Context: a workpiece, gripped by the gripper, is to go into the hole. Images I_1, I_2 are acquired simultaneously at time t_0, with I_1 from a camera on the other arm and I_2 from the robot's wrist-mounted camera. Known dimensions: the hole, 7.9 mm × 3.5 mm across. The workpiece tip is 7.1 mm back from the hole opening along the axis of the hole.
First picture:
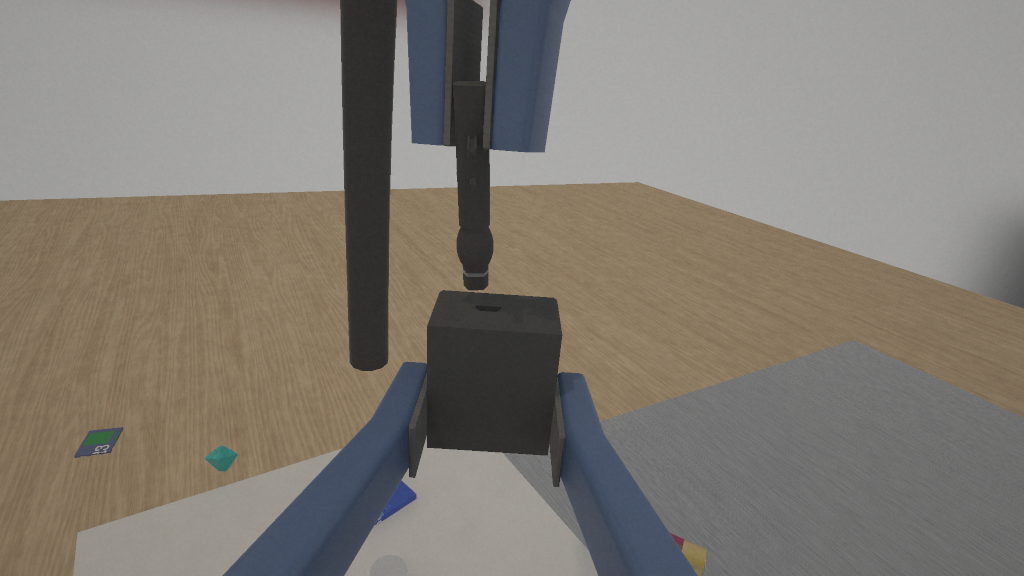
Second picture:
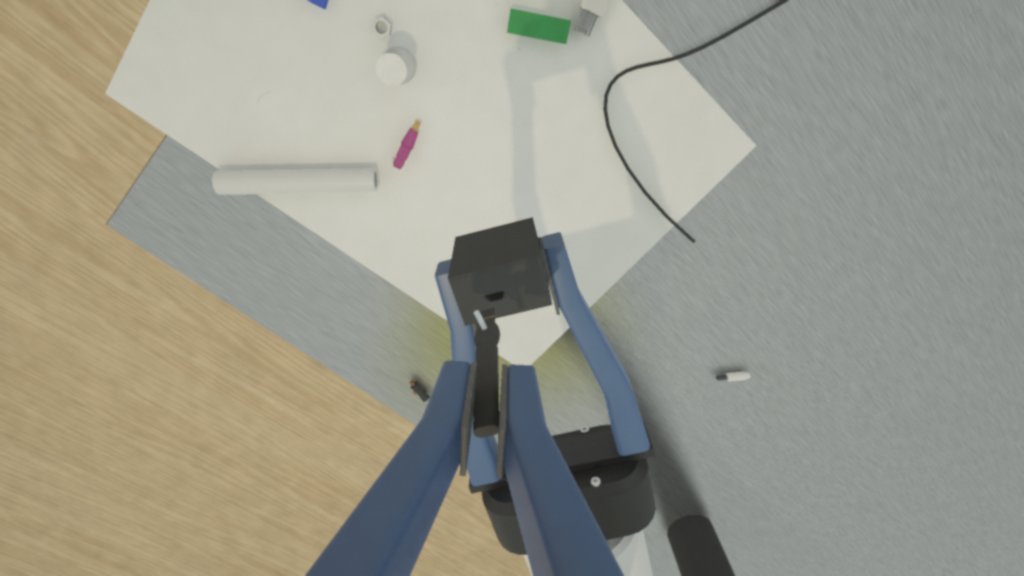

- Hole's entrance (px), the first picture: (488, 308)
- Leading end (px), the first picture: (476, 287)
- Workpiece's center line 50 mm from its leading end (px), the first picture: (471, 104)
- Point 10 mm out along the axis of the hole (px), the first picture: (489, 276)
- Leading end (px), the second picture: (487, 311)
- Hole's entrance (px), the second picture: (495, 296)
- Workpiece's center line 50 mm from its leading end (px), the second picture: (486, 419)
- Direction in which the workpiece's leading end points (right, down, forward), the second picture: [-0.03, -0.63, 0.78]
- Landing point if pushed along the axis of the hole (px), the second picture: (487, 302)
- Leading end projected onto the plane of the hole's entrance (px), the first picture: (475, 310)

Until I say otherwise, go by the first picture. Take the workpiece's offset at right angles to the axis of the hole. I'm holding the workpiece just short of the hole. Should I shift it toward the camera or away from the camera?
I should shift it away from the camera.

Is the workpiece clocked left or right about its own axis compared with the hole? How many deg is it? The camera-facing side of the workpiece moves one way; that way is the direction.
Right, 4°

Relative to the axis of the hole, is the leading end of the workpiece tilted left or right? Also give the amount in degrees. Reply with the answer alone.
Right, 3°

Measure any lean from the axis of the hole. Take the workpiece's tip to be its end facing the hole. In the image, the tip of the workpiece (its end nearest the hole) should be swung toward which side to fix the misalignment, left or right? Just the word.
left

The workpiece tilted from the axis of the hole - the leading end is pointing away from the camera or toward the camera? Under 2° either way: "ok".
Away

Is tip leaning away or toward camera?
away

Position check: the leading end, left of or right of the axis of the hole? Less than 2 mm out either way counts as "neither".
Left

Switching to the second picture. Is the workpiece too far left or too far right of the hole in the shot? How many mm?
Left, 3 mm

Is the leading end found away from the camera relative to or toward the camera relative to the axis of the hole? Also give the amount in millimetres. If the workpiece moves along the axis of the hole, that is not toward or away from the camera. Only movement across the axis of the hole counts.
Away, 3 mm

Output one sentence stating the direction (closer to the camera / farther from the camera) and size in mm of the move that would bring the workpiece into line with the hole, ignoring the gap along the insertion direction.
Move it 3 mm closer to the camera.
